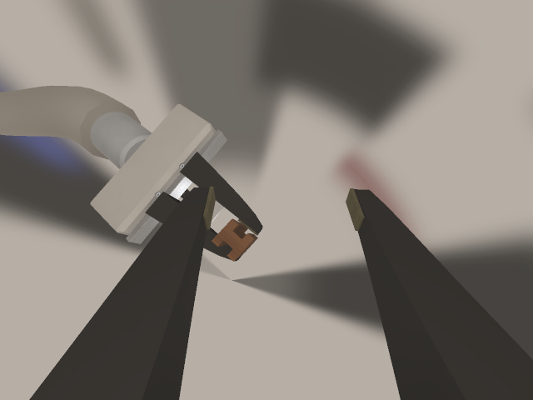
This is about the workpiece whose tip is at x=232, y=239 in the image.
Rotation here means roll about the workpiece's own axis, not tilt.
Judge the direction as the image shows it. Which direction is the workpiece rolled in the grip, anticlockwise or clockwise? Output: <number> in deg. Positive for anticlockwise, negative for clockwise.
-5
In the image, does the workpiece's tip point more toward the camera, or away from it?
Toward
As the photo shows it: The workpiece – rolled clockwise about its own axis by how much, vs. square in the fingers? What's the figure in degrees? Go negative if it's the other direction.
5
